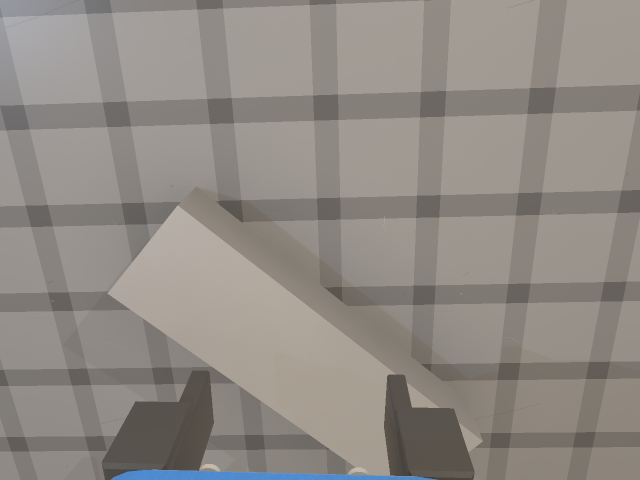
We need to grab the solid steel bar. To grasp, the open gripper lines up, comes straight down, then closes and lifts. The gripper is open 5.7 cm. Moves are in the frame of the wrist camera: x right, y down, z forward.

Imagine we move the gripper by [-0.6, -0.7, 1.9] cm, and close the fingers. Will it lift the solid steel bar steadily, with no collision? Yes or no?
No
